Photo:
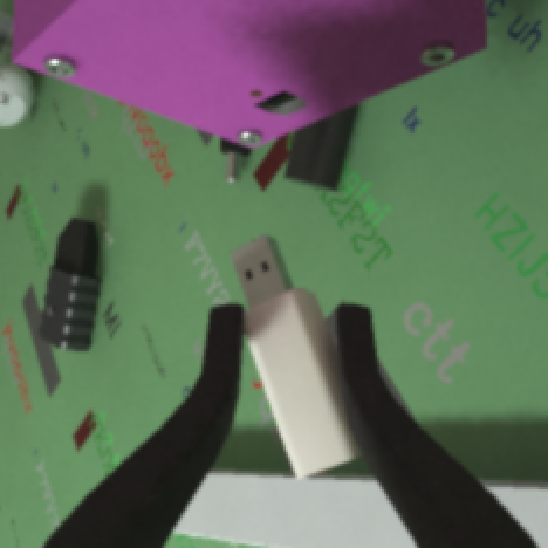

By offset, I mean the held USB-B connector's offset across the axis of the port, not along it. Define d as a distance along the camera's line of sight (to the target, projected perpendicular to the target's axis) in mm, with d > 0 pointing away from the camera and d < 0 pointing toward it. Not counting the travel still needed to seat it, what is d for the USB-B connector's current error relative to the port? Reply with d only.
6.0
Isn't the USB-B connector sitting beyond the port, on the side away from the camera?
Yes
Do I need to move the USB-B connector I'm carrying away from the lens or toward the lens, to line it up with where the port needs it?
I need to move it toward the lens.
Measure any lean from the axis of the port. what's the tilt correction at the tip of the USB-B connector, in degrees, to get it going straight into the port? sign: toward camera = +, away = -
+7.2°
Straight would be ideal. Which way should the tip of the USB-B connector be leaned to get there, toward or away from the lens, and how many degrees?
Toward the lens, 7.2°
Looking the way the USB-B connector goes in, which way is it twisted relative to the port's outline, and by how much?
Clockwise, 20.6°
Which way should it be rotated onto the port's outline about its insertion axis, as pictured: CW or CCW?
CCW
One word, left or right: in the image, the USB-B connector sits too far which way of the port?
left
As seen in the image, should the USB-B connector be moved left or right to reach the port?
Right
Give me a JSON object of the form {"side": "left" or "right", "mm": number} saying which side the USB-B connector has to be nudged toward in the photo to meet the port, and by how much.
{"side": "right", "mm": 5.0}
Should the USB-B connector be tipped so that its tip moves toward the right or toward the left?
Its tip should move toward the right.
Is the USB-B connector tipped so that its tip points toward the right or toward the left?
Its tip points toward the left.
